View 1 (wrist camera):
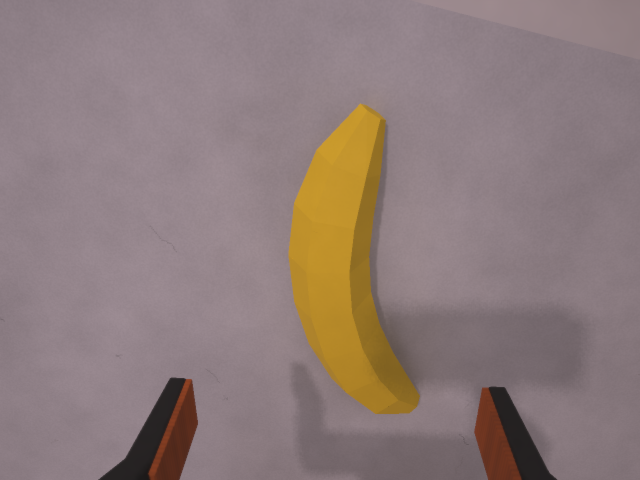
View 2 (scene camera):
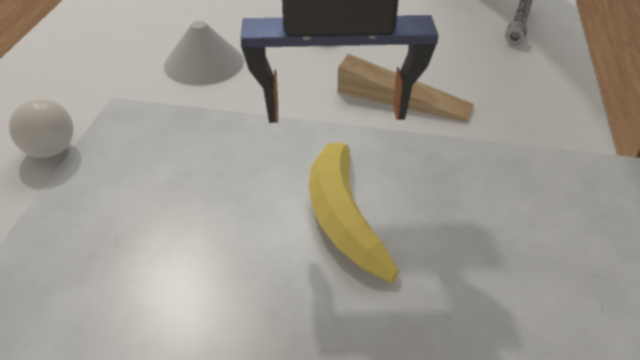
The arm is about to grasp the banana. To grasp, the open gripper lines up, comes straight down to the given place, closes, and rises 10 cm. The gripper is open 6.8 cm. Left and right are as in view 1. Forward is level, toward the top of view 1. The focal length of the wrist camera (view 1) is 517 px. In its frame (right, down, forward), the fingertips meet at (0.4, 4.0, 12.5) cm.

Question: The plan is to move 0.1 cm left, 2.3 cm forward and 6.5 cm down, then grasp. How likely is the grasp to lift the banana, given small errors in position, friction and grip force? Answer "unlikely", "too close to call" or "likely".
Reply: too close to call
